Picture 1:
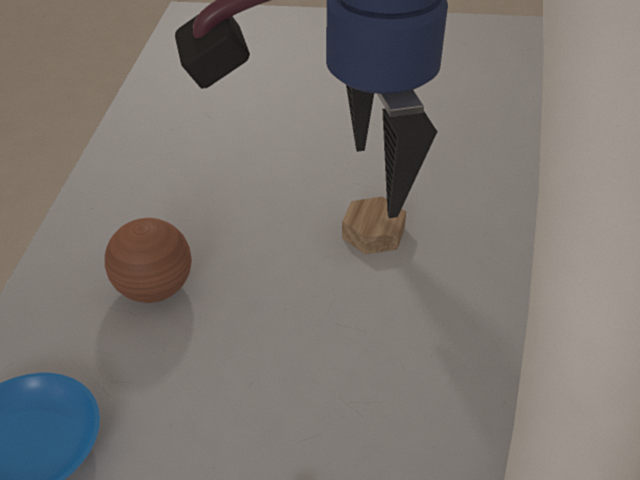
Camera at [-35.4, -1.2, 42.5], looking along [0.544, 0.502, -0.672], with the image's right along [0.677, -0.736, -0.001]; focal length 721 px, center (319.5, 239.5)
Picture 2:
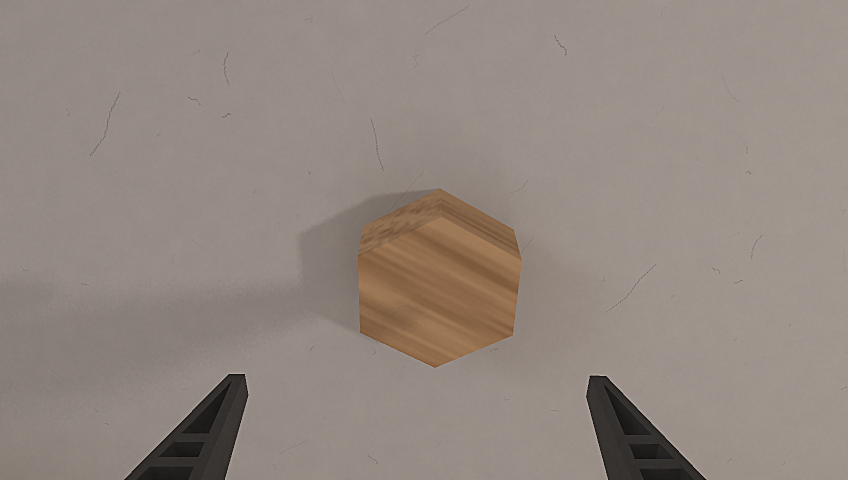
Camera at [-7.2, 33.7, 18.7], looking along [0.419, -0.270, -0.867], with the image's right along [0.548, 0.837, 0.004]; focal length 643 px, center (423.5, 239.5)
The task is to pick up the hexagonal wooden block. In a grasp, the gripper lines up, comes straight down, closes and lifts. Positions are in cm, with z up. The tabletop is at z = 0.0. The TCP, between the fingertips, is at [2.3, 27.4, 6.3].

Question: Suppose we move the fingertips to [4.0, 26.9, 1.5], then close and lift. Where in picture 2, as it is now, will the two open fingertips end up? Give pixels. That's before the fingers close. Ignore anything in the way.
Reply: [303, 322] and [564, 323]

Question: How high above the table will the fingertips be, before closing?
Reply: 1.5 cm

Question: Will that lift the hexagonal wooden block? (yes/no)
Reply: yes

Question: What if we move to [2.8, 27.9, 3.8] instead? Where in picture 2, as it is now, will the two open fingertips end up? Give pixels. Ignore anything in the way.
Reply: [291, 329] and [591, 330]

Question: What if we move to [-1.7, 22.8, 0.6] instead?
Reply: [100, 245] and [368, 246]

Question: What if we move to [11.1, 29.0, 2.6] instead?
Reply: [469, 448] and [713, 449]

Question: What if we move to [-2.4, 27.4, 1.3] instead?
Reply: [181, 163] and [479, 165]

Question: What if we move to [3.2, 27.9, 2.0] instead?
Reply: [311, 301] and [585, 302]

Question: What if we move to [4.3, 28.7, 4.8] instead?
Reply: [343, 373] and [650, 375]
